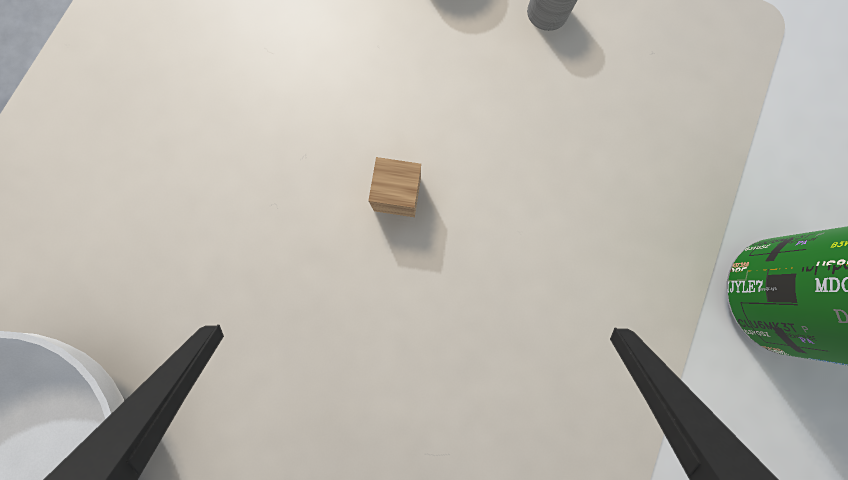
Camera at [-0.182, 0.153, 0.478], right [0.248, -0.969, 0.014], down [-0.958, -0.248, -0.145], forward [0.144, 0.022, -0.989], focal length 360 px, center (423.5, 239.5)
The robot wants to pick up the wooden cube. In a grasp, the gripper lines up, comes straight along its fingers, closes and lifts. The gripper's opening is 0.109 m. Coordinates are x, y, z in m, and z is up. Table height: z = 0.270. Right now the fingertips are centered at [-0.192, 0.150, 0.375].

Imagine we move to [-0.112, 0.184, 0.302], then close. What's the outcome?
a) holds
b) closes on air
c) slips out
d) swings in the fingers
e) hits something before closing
b

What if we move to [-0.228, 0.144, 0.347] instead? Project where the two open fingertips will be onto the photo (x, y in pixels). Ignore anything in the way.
[248, 432] and [566, 433]

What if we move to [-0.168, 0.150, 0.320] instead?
[307, 262] and [555, 265]

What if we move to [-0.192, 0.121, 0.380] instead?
[318, 360] and [730, 363]

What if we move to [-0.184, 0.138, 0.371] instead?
[279, 311] and [649, 314]

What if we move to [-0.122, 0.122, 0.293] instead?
[399, 196] and [603, 199]

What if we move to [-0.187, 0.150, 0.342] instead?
[275, 306] and [567, 309]

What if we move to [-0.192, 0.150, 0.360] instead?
[247, 325] and [587, 328]

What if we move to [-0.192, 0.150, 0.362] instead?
[244, 326] and [590, 328]
